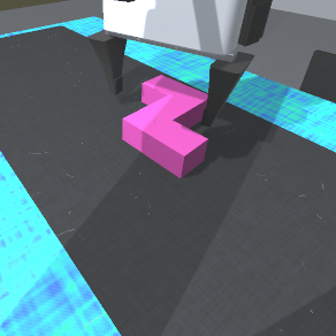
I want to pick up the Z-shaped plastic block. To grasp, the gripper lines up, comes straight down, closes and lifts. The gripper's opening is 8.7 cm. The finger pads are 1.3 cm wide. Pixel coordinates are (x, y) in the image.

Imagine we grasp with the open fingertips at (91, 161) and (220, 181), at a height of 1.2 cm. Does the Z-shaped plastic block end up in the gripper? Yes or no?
No
